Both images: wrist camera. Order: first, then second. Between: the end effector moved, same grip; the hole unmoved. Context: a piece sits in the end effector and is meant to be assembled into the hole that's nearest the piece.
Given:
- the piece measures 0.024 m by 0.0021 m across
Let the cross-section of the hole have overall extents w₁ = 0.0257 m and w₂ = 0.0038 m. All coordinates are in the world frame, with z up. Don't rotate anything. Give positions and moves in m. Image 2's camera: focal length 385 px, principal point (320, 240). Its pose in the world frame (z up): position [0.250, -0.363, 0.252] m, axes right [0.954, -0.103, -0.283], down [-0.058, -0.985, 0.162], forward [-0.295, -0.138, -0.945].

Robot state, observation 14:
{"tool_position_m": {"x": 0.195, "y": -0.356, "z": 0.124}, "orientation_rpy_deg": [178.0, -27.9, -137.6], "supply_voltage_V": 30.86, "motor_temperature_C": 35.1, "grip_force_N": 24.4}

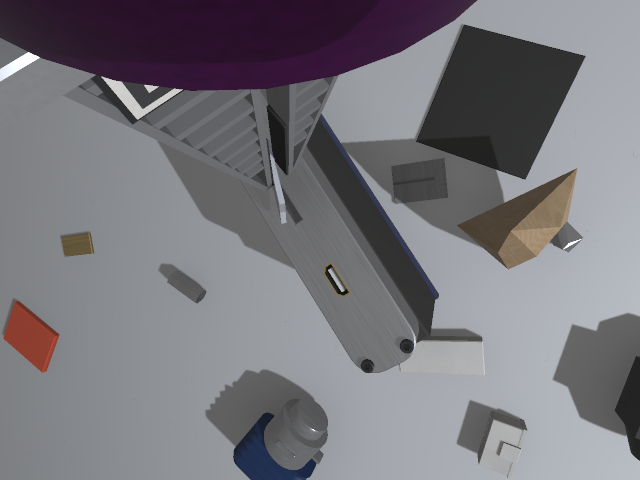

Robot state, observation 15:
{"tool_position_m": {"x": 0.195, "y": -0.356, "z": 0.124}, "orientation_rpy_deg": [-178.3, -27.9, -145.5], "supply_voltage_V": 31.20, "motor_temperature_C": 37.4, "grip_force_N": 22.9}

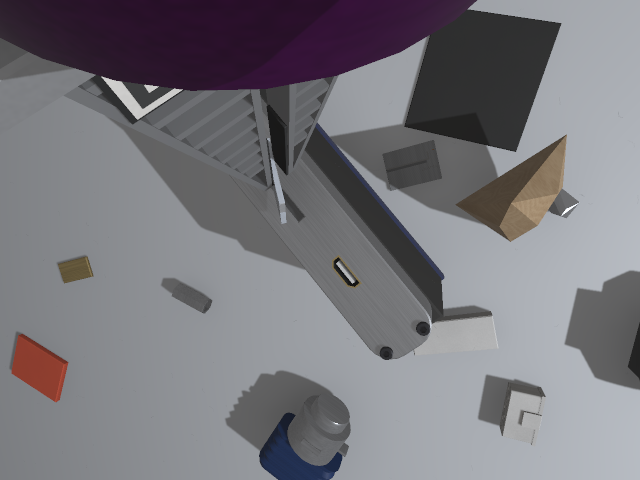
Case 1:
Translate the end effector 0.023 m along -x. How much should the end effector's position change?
{"x": -0.023, "y": 0.000, "z": 0.000}
